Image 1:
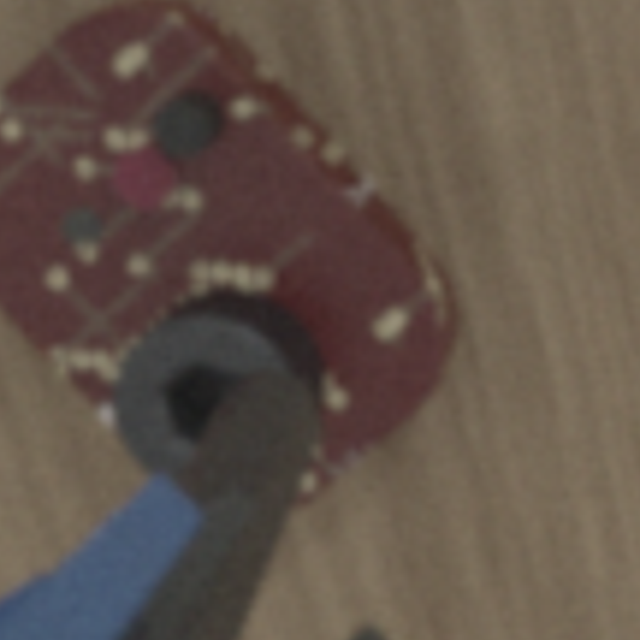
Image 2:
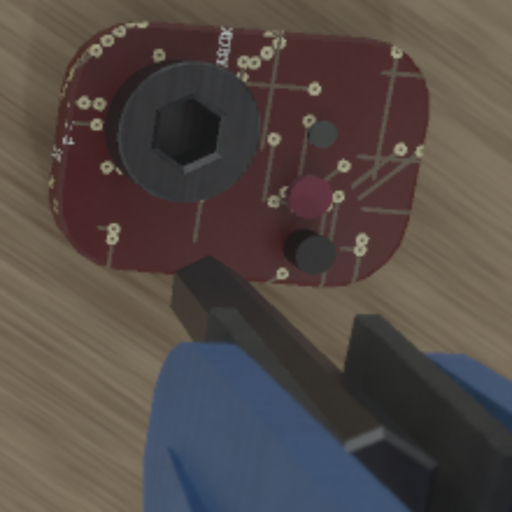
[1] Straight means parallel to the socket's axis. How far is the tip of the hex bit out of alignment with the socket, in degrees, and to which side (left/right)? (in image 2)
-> 4 degrees, right
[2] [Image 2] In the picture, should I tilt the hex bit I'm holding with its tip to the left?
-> Yes
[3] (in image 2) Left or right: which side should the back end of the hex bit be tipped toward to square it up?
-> Right
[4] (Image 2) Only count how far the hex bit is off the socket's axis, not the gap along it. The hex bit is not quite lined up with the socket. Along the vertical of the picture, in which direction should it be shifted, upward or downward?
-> Upward
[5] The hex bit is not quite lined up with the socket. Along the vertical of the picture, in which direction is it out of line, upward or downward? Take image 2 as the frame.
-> Downward
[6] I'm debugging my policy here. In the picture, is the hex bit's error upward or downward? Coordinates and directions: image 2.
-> Downward
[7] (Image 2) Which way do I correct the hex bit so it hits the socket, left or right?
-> right
